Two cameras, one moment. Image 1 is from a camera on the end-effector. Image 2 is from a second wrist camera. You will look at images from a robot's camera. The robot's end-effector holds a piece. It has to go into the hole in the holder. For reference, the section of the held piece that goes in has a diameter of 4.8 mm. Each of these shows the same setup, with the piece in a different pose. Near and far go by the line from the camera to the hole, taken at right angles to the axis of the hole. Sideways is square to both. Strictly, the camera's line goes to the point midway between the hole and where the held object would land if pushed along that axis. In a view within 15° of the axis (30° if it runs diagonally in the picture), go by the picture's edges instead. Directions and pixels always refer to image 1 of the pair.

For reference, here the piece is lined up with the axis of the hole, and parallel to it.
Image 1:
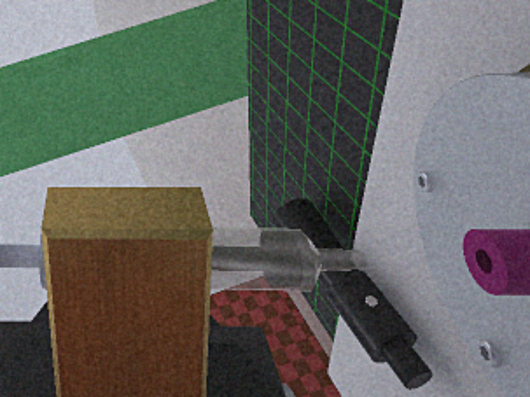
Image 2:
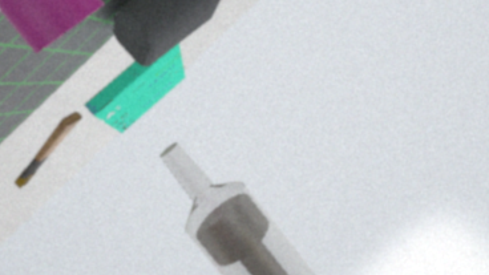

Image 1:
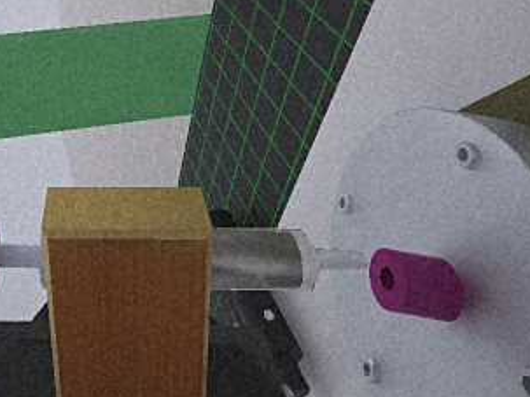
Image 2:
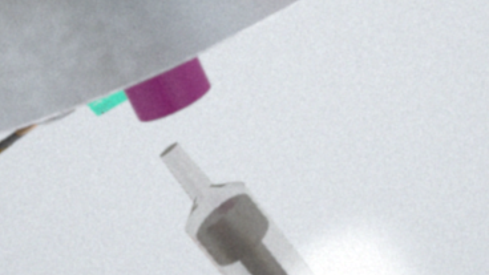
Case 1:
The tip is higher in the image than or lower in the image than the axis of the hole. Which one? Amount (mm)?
higher, 3.2 mm
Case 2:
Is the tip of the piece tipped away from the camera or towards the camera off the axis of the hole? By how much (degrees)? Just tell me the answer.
towards, 8°
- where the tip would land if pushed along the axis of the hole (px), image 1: (395, 265)

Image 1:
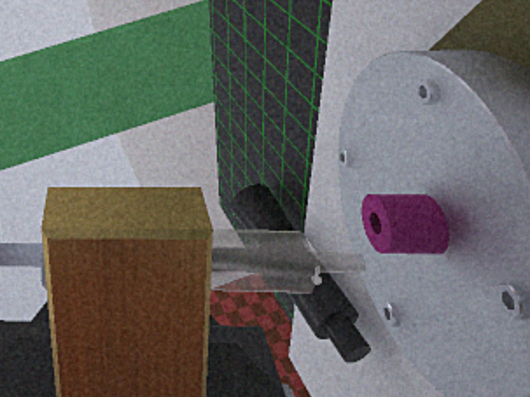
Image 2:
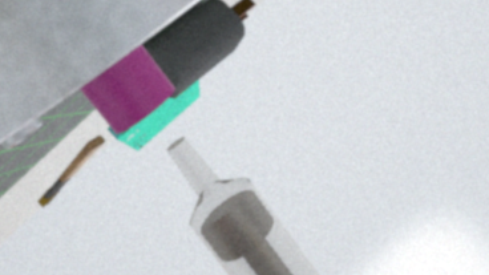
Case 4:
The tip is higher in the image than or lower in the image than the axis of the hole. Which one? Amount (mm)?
lower, 8.7 mm
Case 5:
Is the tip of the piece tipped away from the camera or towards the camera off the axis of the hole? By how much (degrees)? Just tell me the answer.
away, 1°
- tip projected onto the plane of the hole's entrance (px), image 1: (390, 263)

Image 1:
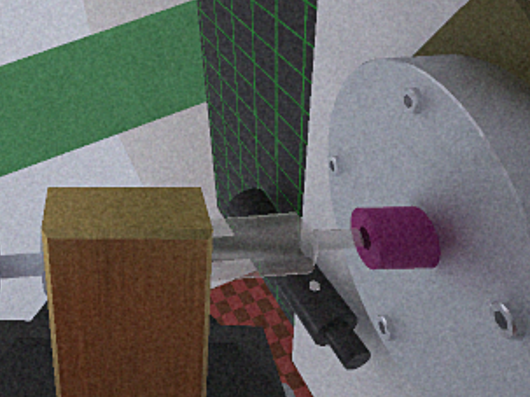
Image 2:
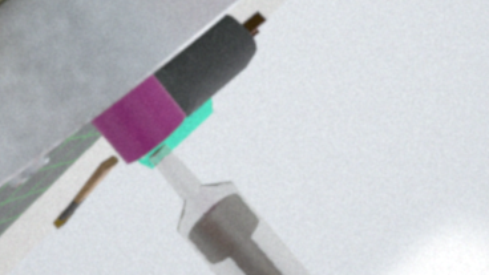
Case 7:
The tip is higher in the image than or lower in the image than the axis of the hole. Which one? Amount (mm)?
higher, 0.2 mm
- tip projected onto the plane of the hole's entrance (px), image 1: (366, 237)

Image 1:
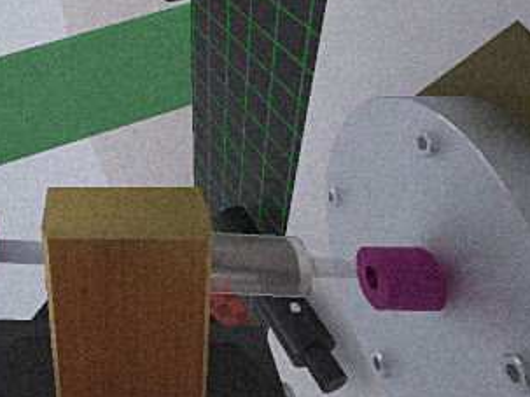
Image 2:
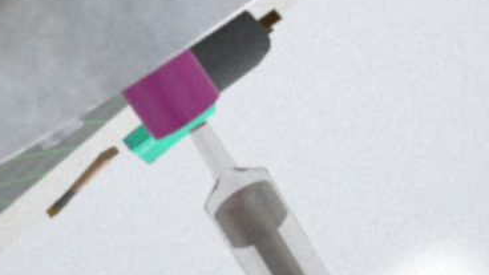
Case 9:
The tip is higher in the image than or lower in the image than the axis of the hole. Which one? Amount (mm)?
higher, 1.7 mm
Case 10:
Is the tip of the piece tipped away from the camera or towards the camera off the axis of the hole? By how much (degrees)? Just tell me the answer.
away, 2°
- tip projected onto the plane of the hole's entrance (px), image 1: (366, 269)
